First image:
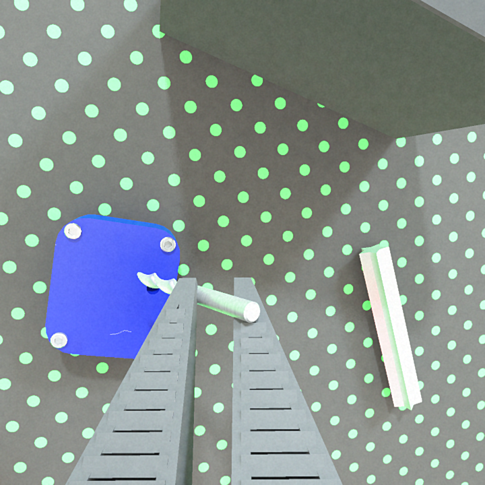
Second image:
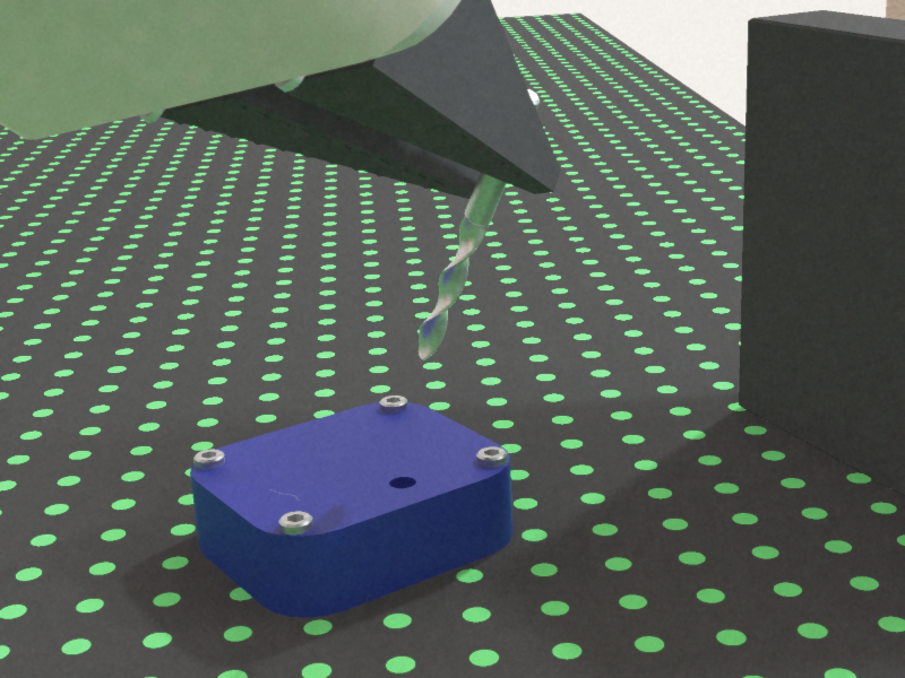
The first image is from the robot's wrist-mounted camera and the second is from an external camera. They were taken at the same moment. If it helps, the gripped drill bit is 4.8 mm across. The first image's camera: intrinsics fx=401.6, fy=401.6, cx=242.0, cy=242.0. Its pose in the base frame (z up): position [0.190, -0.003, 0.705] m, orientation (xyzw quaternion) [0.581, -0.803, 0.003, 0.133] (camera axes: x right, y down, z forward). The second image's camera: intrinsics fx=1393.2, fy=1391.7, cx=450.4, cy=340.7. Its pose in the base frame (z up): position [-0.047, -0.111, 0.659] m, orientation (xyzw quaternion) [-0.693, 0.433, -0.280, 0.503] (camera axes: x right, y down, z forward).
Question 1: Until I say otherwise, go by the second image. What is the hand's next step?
Swing the gripped drill bit's rear end 20° left and 20° farther from the camera, pivoting on its leading end. Move the gripped drill bit 0.5 cm left and 0.9 cm closer to the camera. Then slide it straight in.
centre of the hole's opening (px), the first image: (152, 288)
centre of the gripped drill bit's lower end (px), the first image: (142, 276)
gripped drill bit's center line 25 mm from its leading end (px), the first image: (182, 289)
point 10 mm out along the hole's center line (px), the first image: (153, 295)
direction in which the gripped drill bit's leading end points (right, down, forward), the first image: [-0.64, -0.08, 0.76]
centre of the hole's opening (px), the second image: (402, 482)
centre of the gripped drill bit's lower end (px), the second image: (423, 352)
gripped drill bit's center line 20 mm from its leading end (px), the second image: (457, 267)
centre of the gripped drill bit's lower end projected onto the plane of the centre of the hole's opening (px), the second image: (429, 460)
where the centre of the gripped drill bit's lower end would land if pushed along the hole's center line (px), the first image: (143, 263)
